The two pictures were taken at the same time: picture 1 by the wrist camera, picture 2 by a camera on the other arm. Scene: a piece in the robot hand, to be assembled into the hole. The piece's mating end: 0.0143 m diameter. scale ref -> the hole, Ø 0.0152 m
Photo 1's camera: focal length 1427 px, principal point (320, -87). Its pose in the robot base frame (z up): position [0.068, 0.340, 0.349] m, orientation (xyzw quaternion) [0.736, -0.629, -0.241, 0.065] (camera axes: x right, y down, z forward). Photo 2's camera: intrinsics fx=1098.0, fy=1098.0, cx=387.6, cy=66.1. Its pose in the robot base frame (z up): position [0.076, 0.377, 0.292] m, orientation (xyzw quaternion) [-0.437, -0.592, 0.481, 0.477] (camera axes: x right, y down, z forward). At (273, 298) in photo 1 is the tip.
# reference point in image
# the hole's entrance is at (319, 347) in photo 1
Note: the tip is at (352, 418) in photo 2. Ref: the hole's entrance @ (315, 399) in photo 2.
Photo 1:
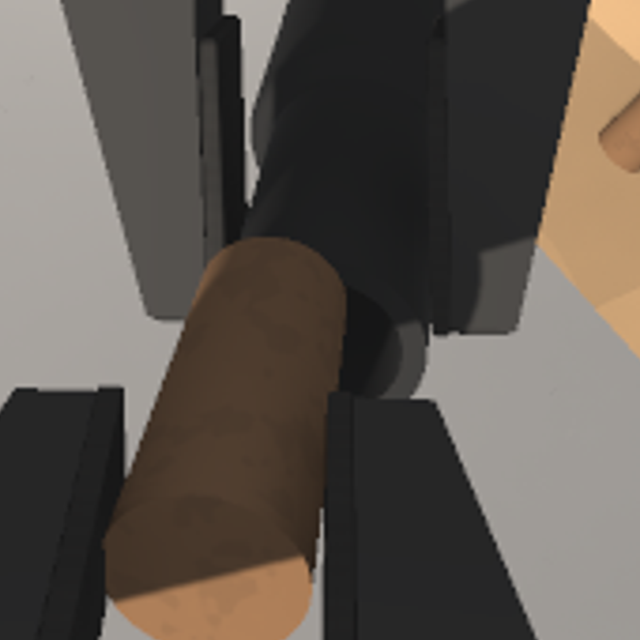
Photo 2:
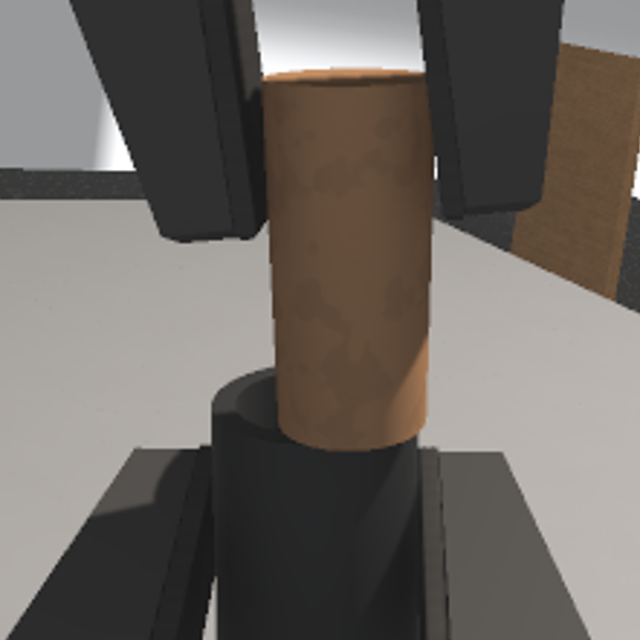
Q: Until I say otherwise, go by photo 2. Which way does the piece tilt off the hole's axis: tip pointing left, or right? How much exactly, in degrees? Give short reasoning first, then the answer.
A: Tip at (352, 418)
30 mm back along its center line: (349, 85)
If it were straight, that would be at (349, 85)
The difference has a component of 0.0 px right
At about 11.49 px/mm, that's 0.0 / 11.49 = 0.0 mm
Its rear end leans asin(0.0 / 30) = 0° that way
So: 0°
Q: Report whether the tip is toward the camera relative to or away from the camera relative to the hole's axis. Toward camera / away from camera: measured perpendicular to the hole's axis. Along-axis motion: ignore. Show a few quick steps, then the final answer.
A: Photo 2: tip at (352, 418), hole at (315, 399)
Photo 1: tip at (273, 298), hole at (319, 347)
Let g be the gap along the axis, d the offset away from photo 2's camera, and s the offset to the right in photo 2
s ≈ 3.4 mm
In photo 2 it looks -1.8 mm out along the axis: 0.93 g + 0.38 d - 0.01 s = -1.8
In photo 1 it looks -3.4 mm out along the axis: 0.65 g + 0.73 d + 0.2 s = -3.4
Solving: g = 0.6 mm, d = -6.1 mm
So: Toward
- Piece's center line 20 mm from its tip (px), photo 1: (232, 463)
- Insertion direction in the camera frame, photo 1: [0.13, -0.39, 0.91]
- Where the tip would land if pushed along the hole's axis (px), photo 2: (352, 425)
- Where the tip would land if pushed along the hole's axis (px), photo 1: (274, 293)
